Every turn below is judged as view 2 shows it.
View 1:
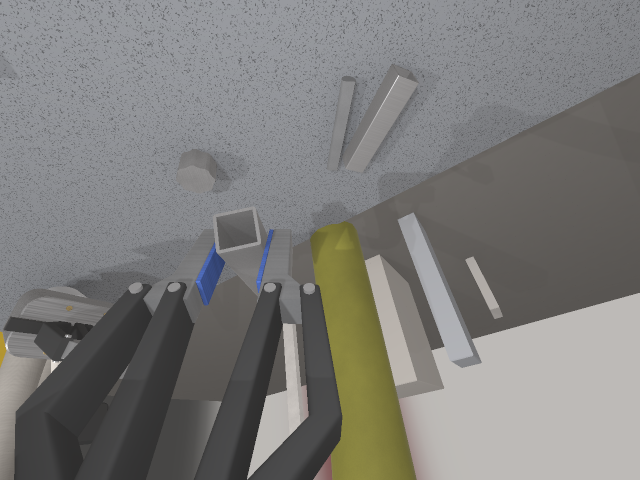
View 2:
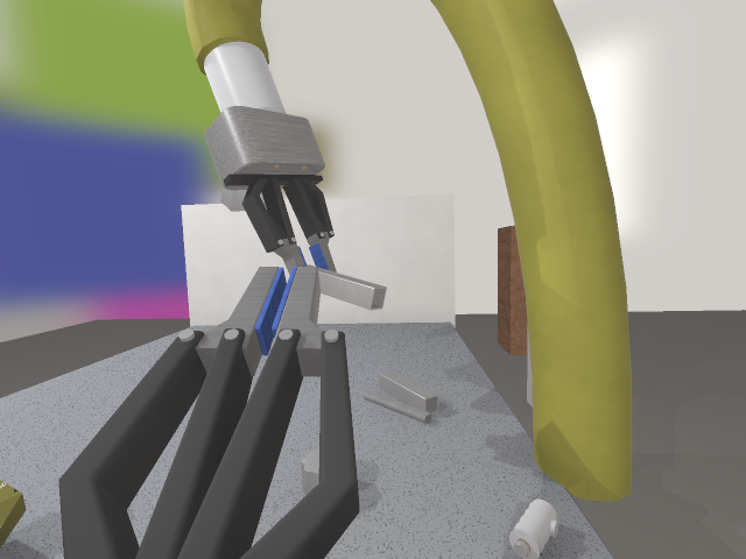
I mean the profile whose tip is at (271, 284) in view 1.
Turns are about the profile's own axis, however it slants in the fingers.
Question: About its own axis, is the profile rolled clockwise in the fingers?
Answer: yes
